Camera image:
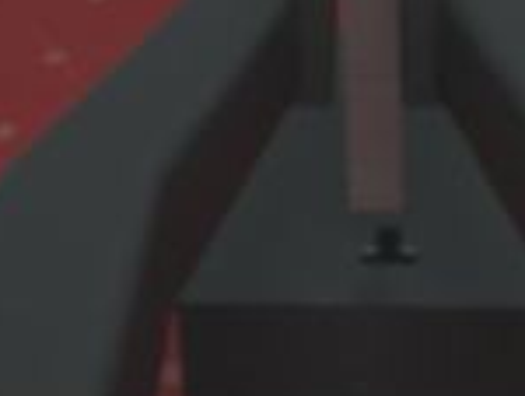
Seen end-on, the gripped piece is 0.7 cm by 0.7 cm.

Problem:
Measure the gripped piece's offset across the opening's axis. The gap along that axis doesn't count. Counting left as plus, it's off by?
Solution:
1.9 mm
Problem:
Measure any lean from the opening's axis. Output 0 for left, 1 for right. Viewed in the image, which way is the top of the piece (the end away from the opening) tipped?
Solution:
0
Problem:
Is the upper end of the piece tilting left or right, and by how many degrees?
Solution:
Left, 2 degrees
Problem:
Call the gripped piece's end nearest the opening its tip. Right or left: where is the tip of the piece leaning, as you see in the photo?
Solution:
right
